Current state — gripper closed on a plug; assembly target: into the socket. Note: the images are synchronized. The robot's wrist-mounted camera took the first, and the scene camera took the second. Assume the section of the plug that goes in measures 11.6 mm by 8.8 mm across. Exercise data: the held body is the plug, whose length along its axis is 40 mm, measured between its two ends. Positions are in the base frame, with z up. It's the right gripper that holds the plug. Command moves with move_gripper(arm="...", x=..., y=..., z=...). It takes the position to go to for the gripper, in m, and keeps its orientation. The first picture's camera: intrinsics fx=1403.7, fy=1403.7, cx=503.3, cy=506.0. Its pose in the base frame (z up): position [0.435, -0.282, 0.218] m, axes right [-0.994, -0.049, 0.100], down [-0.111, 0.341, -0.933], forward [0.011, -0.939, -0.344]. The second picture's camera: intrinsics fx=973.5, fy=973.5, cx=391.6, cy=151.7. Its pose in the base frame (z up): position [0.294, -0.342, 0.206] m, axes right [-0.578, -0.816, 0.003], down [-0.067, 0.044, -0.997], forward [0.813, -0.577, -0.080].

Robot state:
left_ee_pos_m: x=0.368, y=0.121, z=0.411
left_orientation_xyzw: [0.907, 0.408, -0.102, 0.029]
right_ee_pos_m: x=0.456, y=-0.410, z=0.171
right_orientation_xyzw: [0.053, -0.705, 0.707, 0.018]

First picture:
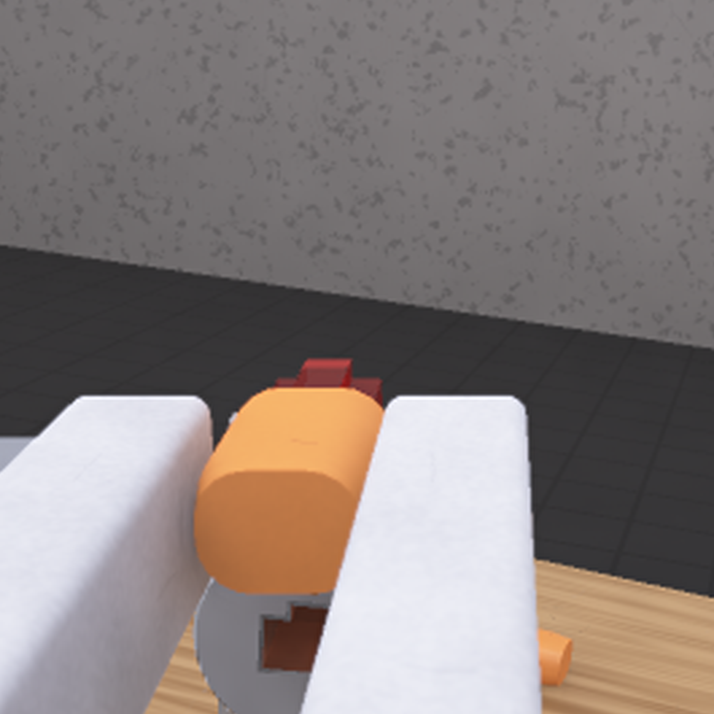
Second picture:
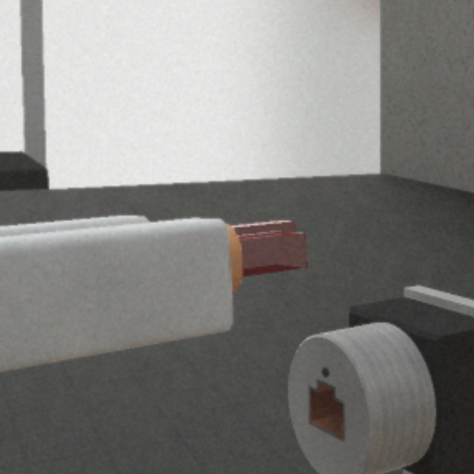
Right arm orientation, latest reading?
[0.053, -0.705, 0.707, 0.018]
